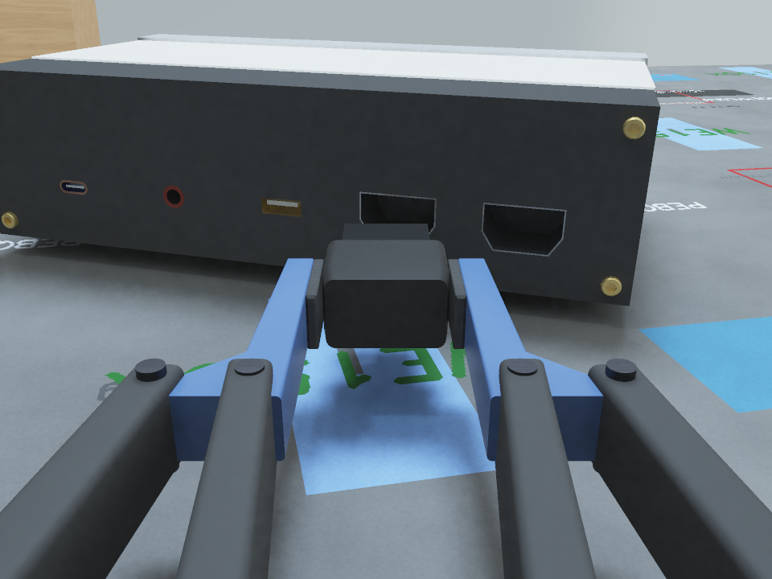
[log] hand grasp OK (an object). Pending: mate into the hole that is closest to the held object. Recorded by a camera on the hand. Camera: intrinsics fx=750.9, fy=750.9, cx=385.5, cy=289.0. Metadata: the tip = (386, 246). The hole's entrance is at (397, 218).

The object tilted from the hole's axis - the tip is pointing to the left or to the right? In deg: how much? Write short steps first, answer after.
Tip at (386, 246)
30 mm back along its center line: (386, 294)
If it were straight, that would be at (350, 290)
The difference has a component of 34.2 px to the right
At about 4.39 px/mm, that's 34.2 / 4.39 = 7.8 mm
Its back end leans asin(7.8 / 30) = 15° that way, so its tip points to the left
Answer: left, 15°
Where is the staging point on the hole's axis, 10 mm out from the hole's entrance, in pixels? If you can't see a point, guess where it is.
(388, 229)
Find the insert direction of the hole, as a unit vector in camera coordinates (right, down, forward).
[0.26, -0.38, 0.89]
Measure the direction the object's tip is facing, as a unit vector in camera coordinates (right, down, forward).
[0.00, -0.41, 0.91]
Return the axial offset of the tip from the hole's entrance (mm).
23.3 mm
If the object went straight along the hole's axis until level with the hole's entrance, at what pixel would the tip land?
(407, 219)
